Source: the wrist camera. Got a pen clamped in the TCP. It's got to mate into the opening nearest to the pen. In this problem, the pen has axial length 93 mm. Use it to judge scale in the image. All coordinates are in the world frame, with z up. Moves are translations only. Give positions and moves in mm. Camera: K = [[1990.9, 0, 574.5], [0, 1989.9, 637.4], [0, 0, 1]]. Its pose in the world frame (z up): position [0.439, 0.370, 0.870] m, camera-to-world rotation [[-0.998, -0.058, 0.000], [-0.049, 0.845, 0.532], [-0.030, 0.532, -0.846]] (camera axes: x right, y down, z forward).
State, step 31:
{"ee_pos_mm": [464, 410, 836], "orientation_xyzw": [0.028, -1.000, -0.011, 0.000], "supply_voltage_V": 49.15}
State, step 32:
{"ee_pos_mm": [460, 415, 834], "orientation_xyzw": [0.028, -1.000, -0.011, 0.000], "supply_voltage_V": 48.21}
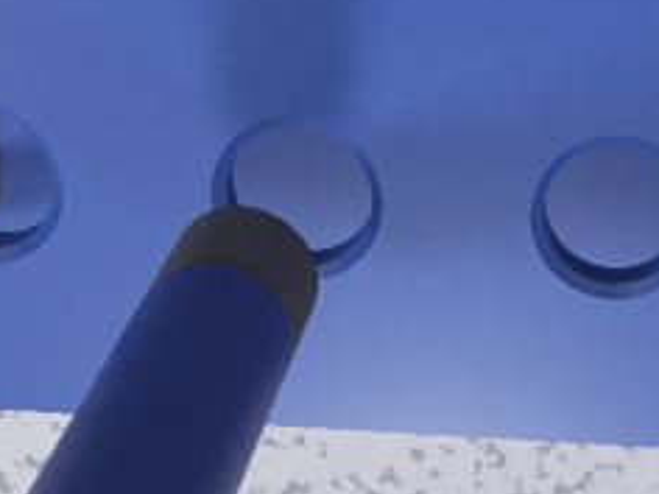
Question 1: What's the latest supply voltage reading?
48.21 V

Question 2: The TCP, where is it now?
[460, 415, 834]

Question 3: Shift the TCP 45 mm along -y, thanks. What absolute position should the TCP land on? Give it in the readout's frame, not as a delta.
[460, 370, 834]

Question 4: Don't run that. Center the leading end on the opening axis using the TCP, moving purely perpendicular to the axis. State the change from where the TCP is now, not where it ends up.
[-1, -1, 0]

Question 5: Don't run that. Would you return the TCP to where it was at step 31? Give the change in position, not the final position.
[4, -5, 2]
